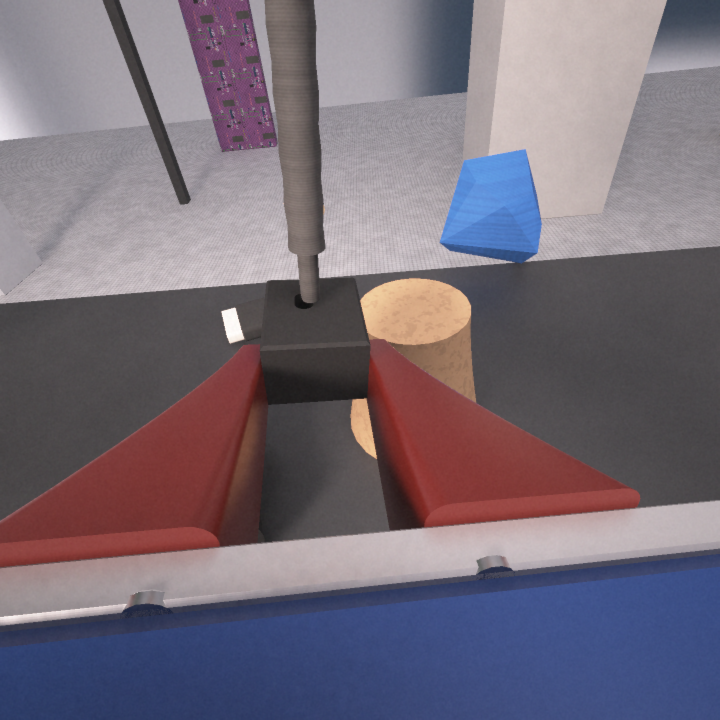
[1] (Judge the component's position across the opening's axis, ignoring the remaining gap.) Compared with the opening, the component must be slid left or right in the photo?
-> Left

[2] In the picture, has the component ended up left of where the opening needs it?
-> No

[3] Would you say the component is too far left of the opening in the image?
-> No

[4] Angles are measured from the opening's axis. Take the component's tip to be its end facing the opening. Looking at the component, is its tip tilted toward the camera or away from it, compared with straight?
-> toward

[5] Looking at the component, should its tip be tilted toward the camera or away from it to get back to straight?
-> away

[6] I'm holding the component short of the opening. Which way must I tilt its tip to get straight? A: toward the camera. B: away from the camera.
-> B

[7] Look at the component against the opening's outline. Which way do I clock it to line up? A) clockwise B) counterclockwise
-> A

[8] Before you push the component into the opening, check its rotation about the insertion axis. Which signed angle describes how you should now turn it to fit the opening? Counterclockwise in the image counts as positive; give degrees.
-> -6.5°
